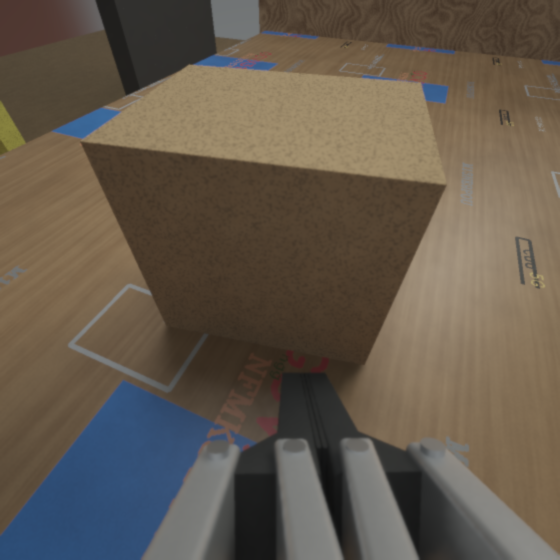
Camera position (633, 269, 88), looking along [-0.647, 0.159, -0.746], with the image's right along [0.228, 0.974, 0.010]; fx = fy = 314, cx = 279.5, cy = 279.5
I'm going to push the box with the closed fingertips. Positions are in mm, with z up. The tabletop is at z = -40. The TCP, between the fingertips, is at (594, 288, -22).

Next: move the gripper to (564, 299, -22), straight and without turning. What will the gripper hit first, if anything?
The box

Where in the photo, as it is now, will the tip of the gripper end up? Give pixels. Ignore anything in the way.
(309, 322)
